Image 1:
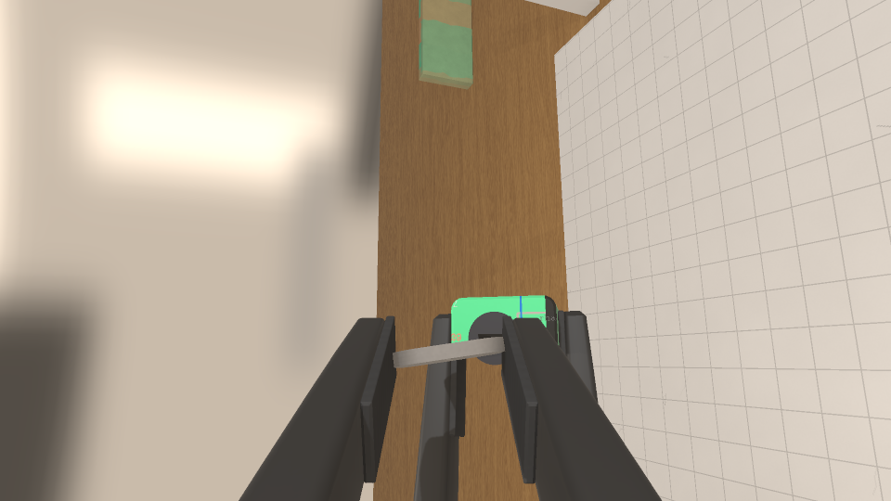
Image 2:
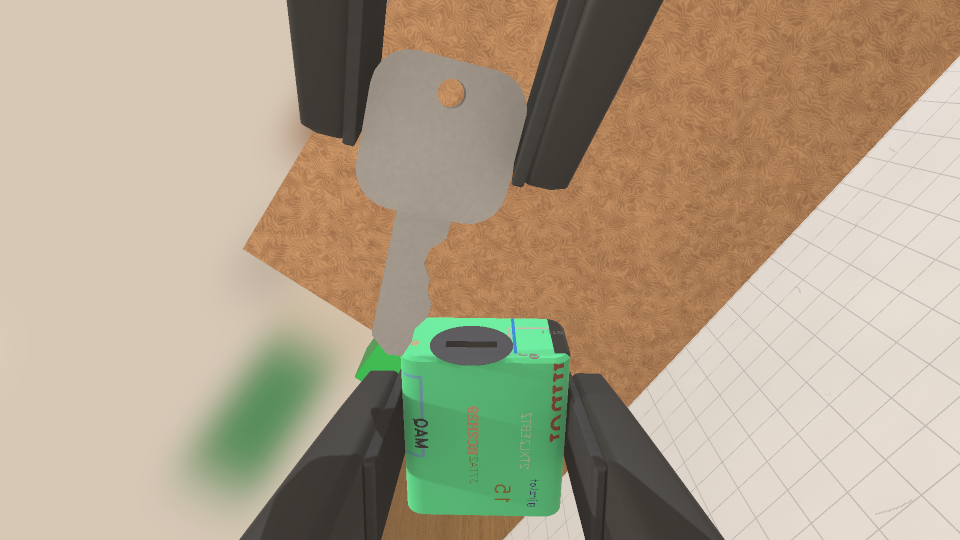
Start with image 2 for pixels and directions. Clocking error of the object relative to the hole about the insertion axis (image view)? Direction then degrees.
CCW 8 deg

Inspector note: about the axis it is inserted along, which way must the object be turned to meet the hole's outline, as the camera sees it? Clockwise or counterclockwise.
clockwise

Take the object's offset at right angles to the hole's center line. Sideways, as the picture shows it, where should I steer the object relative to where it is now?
Further right

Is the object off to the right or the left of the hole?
It's off to the left.

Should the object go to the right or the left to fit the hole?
It should go to the right.

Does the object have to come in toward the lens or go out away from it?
out

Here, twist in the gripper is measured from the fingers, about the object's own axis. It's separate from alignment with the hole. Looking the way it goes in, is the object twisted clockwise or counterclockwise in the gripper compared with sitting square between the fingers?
It's twisted counterclockwise in the gripper.

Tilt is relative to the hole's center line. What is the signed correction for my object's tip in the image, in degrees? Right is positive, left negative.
14°

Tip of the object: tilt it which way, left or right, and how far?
14° to the right

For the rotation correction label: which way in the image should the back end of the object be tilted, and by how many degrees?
Left, 14°
